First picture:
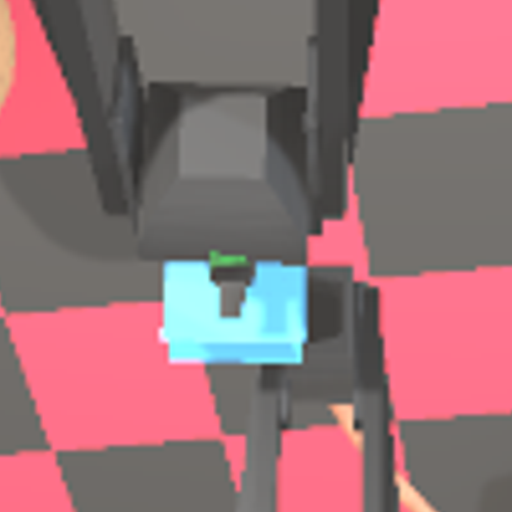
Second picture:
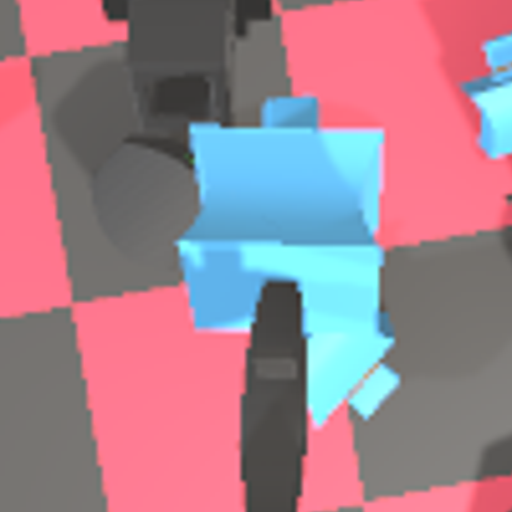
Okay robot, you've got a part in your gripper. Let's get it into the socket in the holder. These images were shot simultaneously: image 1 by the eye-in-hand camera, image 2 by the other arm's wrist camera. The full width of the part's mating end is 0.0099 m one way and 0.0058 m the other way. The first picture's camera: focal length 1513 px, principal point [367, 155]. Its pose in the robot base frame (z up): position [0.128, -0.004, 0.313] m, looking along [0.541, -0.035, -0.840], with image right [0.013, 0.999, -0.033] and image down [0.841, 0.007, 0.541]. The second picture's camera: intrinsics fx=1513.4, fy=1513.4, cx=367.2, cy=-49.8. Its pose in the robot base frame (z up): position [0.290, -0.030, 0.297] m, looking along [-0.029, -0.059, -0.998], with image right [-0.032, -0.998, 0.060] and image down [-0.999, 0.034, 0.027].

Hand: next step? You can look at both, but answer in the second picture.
Tilt the part's back end 3 degrees right, pivoting on its leading end. Move the part 12 mm left. Then slide it straight in.
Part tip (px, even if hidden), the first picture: [239, 300]
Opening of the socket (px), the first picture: [319, 308]
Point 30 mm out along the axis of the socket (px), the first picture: [313, 246]
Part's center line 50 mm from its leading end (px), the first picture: [228, 193]
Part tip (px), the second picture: [292, 116]
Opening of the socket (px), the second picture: [181, 100]
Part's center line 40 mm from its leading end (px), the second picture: [270, 500]
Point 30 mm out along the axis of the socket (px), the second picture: [167, 376]
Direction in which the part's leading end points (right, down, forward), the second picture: [0.02, -0.81, 0.58]
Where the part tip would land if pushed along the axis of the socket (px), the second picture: [292, 101]
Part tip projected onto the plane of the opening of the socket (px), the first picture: [240, 304]
